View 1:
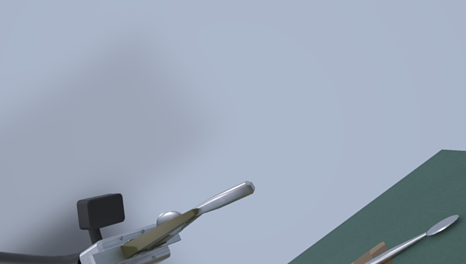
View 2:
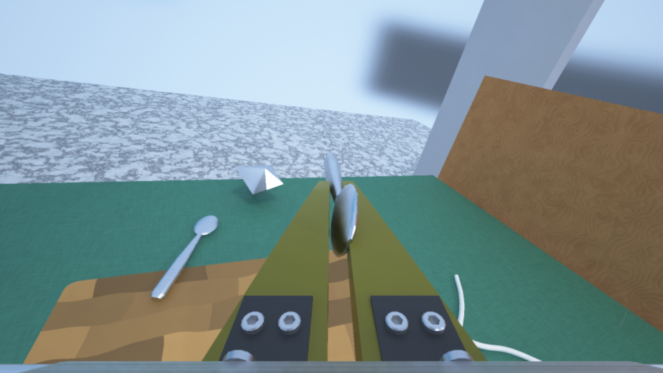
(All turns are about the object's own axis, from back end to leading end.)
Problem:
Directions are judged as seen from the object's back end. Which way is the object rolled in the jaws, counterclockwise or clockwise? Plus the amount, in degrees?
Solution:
19 degrees clockwise

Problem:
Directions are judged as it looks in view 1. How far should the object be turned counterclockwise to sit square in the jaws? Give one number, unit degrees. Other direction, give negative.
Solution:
-19

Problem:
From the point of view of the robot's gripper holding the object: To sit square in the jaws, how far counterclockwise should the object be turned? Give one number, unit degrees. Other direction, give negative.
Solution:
19

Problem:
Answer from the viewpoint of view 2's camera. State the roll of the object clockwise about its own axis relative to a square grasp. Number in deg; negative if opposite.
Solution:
19
